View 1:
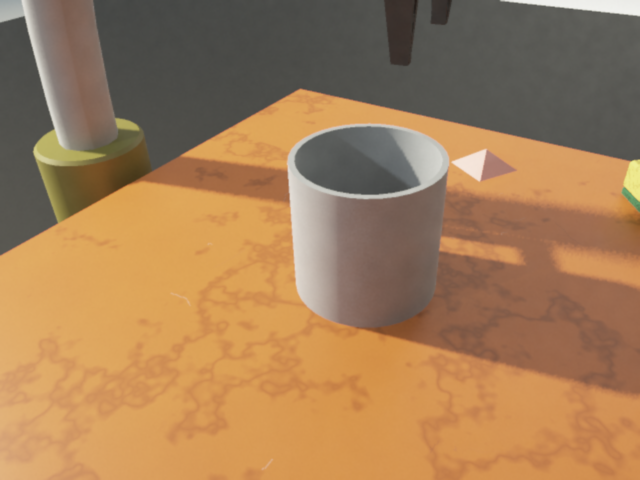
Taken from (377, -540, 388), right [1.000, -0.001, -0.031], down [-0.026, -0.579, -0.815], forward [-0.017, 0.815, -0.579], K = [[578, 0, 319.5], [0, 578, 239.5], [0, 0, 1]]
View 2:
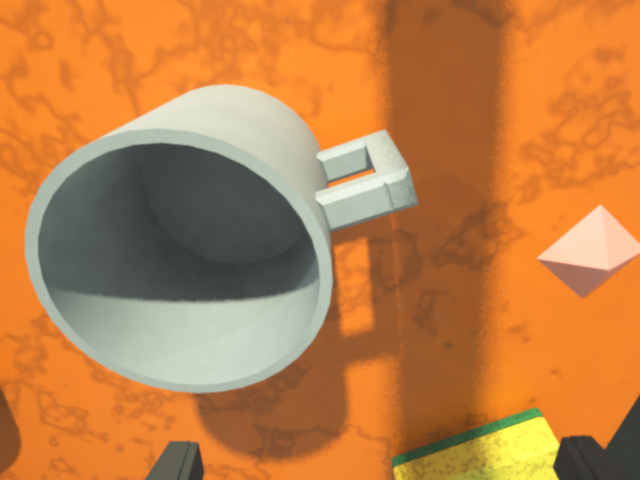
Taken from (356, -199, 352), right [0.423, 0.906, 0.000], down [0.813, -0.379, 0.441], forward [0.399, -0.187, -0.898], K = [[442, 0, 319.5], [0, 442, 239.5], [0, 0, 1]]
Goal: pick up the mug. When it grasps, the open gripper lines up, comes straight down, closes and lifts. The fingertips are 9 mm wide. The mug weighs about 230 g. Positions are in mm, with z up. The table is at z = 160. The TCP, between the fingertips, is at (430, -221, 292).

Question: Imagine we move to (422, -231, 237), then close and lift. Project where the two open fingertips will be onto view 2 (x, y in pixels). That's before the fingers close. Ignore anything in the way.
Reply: (204, 292) and (431, 288)

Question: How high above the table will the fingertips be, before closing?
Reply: 77 mm

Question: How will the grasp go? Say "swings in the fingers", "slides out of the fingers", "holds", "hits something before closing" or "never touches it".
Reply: holds
